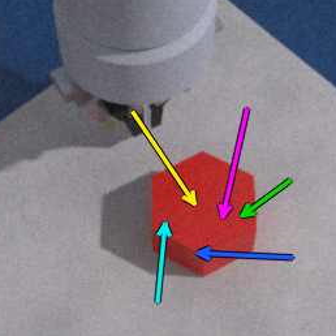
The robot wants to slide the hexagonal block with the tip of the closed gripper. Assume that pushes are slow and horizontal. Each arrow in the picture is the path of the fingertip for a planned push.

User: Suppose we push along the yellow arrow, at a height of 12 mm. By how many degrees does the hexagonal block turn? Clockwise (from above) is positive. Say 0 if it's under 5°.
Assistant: 0

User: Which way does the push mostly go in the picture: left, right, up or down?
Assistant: down
